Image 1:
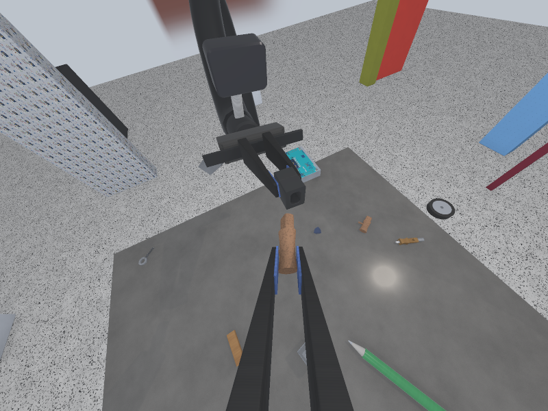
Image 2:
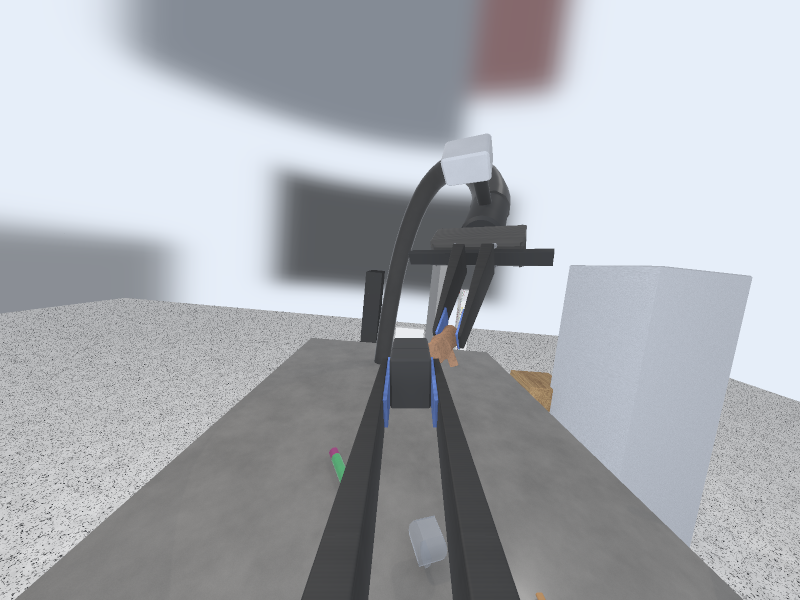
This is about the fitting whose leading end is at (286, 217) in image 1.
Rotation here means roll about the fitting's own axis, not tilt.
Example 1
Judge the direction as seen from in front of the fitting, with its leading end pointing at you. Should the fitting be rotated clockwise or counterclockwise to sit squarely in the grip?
Clockwise
